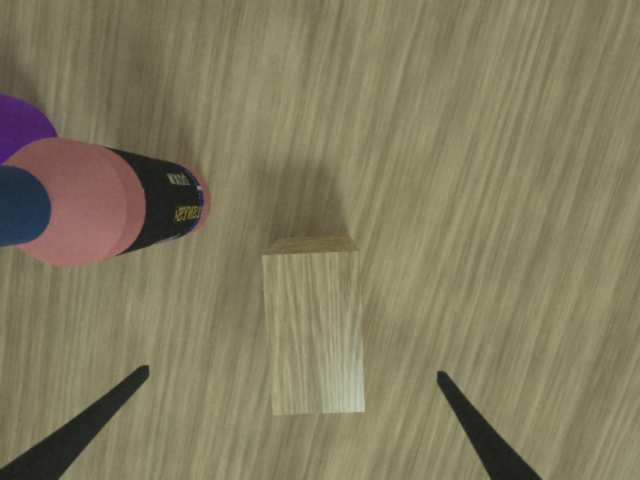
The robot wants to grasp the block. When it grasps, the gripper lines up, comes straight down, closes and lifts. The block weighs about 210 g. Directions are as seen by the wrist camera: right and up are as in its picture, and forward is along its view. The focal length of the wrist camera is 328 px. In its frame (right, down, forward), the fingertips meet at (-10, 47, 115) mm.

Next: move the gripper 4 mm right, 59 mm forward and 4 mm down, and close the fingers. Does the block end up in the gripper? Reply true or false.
false

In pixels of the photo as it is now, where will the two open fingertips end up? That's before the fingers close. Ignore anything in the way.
(214, 334) and (405, 337)

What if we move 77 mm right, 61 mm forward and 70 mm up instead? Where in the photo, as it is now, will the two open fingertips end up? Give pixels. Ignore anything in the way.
(351, 194) and (540, 197)

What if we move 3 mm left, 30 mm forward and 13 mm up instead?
(176, 314) and (405, 318)
